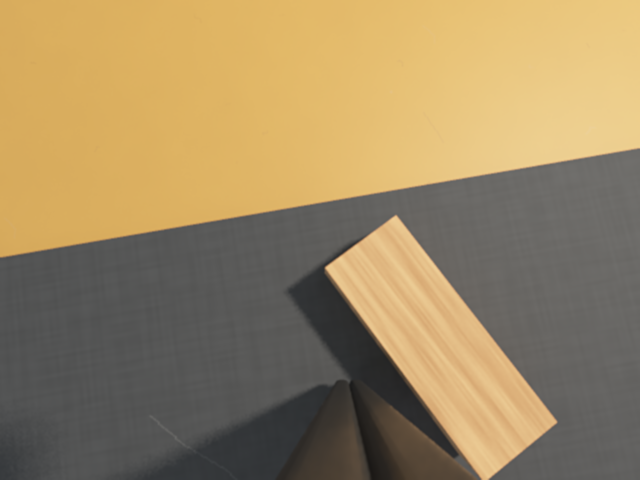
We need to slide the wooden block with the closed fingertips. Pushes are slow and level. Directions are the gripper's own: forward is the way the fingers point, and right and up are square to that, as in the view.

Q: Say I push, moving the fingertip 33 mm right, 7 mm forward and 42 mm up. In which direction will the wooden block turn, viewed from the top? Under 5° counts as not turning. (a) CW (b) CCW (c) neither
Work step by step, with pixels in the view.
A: The push goes from (348, 400) to (435, 283).
In the view, it goes mostly up.
The center of mass is at (429, 339).
The push's line passes left of the center of mass.
Pushing up, left of the center of mass, turns it clockwise.
Answer: a

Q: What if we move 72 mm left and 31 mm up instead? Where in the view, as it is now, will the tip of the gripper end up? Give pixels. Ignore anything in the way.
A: (149, 315)
